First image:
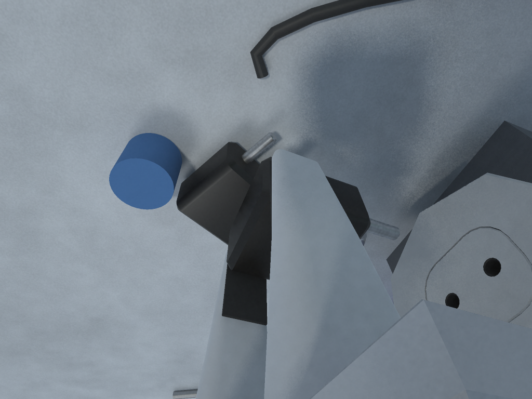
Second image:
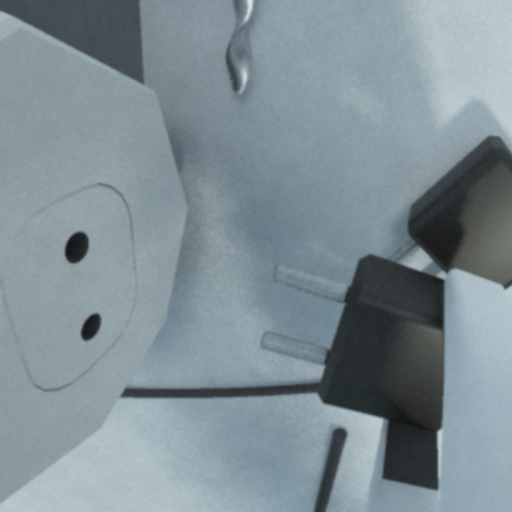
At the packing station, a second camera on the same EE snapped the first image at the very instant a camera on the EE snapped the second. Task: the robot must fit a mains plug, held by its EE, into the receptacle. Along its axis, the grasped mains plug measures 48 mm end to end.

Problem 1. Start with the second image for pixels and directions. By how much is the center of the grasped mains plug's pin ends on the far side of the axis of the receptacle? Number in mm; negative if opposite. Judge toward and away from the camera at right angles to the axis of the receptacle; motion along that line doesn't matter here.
4.2
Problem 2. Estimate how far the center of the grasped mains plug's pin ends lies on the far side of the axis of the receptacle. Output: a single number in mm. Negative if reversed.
4.2
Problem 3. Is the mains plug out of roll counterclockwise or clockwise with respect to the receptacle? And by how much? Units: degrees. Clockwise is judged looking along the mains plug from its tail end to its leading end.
Clockwise, 1 degree
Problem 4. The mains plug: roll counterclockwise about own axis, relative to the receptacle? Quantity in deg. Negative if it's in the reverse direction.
-1
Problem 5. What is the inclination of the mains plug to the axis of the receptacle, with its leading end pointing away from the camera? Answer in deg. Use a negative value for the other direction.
-2
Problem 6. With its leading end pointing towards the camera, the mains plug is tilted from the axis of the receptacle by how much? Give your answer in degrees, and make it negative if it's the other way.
2
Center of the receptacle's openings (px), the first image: (471, 285)
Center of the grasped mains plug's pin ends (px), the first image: (379, 253)
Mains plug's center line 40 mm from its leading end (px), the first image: (268, 220)
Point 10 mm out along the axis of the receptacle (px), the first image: (447, 279)
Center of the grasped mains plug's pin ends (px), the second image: (268, 307)
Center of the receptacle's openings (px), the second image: (84, 290)
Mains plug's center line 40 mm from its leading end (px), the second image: (437, 357)
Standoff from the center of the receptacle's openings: 31.8 mm
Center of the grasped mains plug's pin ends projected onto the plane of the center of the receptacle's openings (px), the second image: (109, 260)
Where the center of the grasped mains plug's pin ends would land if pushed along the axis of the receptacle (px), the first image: (454, 271)
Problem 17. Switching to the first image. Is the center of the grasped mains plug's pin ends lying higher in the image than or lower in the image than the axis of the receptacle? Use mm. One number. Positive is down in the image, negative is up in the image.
-3.1
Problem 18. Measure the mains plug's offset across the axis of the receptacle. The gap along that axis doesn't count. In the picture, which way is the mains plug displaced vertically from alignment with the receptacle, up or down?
Up
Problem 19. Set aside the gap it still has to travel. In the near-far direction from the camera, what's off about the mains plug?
It's too far from the camera.
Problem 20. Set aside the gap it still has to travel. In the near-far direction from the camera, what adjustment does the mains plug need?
Move it nearer the camera.
